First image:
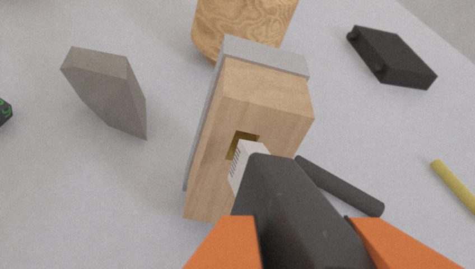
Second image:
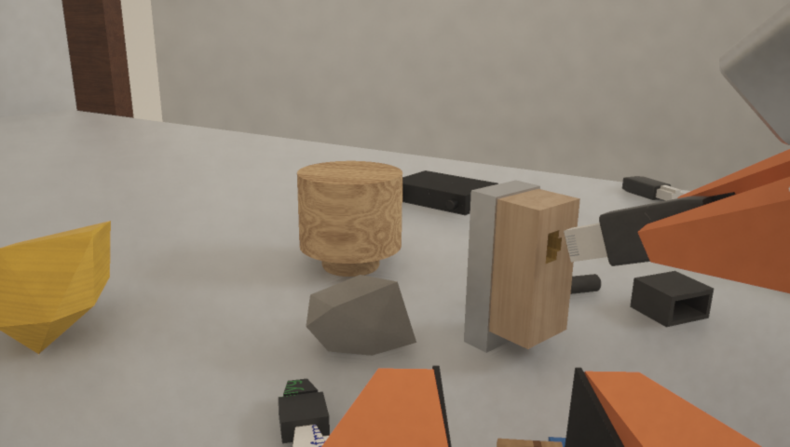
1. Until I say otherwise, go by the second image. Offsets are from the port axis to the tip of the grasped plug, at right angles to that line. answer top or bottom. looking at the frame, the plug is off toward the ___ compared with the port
top
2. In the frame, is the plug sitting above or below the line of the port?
Above
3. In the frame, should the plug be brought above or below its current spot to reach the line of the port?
Below
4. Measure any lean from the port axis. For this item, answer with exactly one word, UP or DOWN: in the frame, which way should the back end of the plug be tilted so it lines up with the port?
DOWN
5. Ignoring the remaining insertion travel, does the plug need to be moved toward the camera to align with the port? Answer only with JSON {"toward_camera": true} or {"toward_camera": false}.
{"toward_camera": false}
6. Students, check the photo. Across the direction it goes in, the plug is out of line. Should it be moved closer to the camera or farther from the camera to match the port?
Farther
